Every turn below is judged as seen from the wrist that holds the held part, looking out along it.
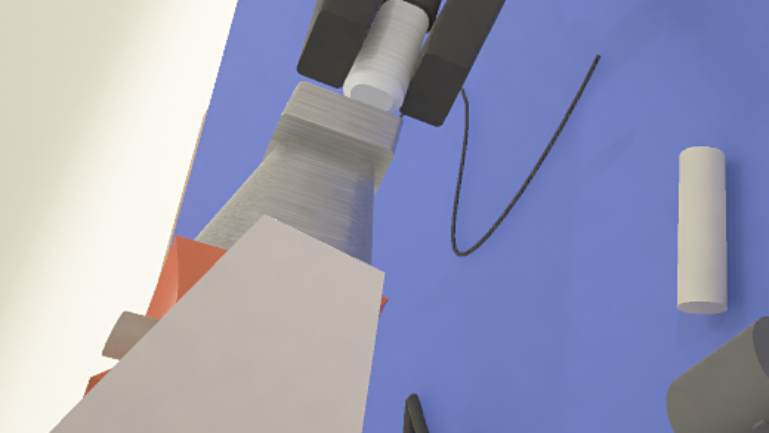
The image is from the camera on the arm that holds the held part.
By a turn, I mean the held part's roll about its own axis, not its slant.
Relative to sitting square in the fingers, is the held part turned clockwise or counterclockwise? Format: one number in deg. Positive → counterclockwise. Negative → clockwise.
7
